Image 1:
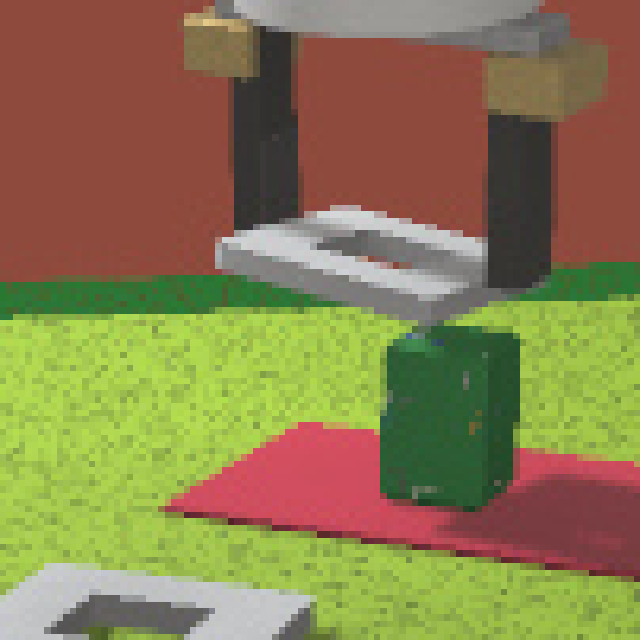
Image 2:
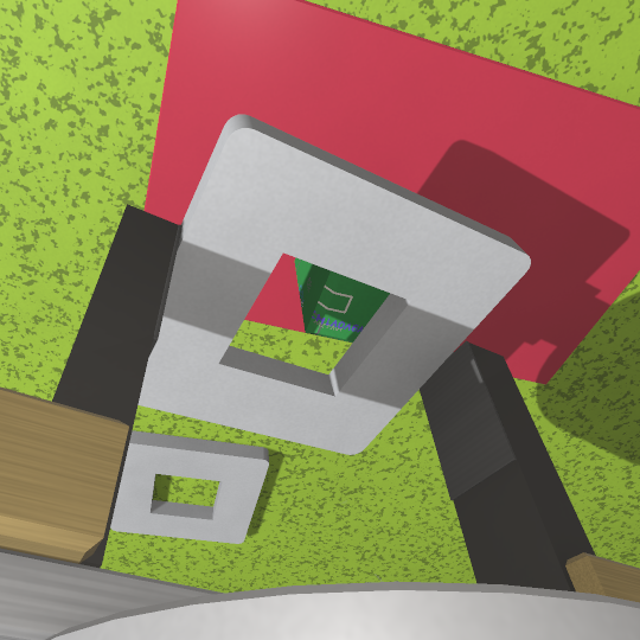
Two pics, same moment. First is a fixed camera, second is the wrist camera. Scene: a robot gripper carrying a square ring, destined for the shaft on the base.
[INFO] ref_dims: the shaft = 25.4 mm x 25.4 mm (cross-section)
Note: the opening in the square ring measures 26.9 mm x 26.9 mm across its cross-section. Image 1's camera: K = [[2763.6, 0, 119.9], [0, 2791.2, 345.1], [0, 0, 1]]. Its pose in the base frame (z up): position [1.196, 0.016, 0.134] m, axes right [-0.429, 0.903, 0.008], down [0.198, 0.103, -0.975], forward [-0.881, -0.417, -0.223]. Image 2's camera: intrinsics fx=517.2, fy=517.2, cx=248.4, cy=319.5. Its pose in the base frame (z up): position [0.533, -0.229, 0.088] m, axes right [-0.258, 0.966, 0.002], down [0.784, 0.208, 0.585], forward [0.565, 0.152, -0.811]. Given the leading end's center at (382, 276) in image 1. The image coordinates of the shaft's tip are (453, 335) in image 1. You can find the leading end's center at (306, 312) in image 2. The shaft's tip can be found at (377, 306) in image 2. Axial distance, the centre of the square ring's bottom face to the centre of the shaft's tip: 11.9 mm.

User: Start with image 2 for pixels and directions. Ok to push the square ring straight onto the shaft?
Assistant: No. Tilt the square ring's rear end 4° left and 4° to the near side, pivoting on its leading end. Twist it 11° counterclockwise, as seen from its rear end. Move the square ring 15 mm right and 12 mm to the far side. Then guide it straight on.
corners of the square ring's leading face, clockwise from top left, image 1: (209, 267), (342, 230), (551, 284), (428, 327)
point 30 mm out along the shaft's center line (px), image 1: (458, 208)
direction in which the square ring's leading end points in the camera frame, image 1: [-0.09, 0.95, 0.28]
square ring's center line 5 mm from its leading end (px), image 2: (310, 328)
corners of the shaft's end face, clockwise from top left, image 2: (350, 254), (443, 277), (401, 351), (316, 333)
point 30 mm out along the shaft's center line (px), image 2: (412, 401)
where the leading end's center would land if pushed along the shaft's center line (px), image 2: (301, 280)
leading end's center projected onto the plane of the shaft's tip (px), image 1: (381, 325)
